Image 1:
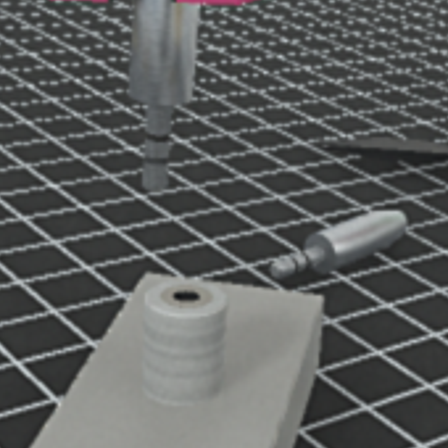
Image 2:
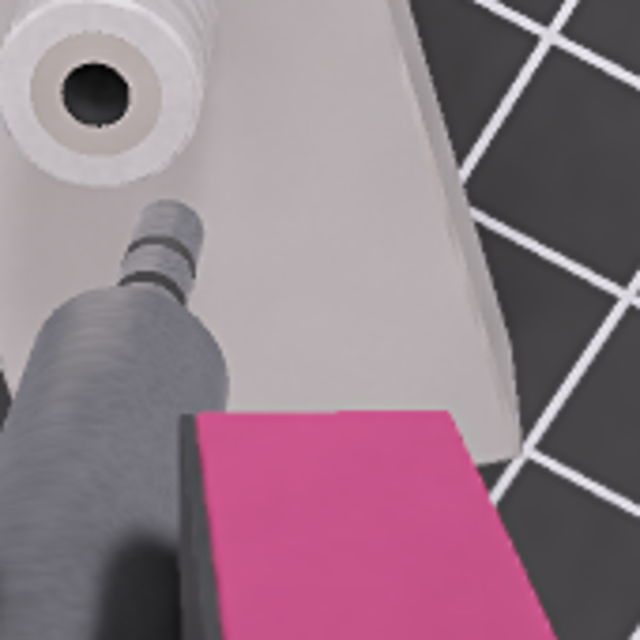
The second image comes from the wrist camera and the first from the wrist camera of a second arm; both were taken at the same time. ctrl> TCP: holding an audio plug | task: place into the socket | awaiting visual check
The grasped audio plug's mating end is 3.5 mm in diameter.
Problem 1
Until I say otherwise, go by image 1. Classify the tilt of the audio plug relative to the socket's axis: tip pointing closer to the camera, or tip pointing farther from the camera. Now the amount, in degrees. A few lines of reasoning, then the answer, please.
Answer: If it were straight, the audio plug would be seen about 69° from end-on
It's seen about 67° from end-on
Its tail end leans 69 - 67 = 2° closer to the camera, so its tip points farther from the camera
Answer: 2° farther

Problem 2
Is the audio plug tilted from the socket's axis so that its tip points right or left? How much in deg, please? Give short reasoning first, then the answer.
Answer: Tip at [154, 187]
20 mm back along its center line: [163, 53]
If it were straight, that would be at [158, 52]
The difference has a component of 5.1 px right
At about 7.4 px/mm, that's 5.1 / 7.4 = 0.7 mm
Its tail end leans asin(0.7 / 20) = 2° that way, so its tip points left
Answer: 2° left

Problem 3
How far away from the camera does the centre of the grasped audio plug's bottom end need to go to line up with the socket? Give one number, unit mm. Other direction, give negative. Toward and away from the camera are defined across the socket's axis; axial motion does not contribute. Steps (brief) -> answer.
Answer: Image 1: tip at [154, 187], socket at [186, 296]
Image 2: tip at [171, 226], socket at [95, 94]
Let g be the gap along the axis, d the offset away from image 1's camera, and s the offset to the right in image 1
s ≈ -5.2 mm
In image 1 it looks 15.4 mm out along the axis: 0.9 g + 0.44 d + 0.01 s = 15.4
In image 2 it looks 5.5 mm across the axis (right is positive): 0.72 d - 0.69 s = 5.5
Solving: g = 15.9 mm, d = 2.7 mm
Answer: -2.7
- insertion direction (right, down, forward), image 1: [-0.10, 0.92, 0.38]
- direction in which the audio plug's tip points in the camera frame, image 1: [-0.14, 0.91, 0.39]
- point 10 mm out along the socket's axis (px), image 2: [72, 173]
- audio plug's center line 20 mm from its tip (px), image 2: [106, 457]
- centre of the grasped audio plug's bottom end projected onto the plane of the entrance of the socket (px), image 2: [196, 94]
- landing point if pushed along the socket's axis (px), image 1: [151, 287]

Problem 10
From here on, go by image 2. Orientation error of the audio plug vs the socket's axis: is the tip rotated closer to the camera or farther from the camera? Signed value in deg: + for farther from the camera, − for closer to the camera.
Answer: 0
